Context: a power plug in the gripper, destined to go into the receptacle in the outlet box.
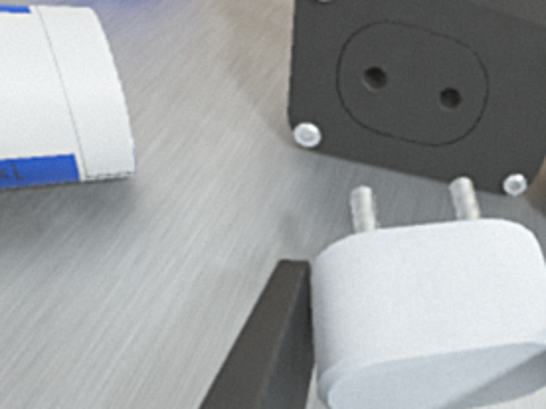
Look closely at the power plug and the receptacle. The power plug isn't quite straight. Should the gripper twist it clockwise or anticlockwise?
clockwise

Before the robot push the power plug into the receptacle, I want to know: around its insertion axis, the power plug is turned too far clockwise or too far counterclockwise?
Too far counterclockwise

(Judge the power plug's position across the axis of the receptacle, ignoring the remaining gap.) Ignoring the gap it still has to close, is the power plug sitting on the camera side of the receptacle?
Yes

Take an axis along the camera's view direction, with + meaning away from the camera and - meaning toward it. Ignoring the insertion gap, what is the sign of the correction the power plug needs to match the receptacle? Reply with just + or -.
+

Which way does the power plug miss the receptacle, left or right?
right

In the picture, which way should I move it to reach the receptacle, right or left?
left

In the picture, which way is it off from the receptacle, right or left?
right

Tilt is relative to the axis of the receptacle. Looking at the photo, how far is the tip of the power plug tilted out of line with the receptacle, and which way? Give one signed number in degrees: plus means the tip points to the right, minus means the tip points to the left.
-10°

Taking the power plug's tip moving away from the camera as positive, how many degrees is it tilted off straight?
-5°
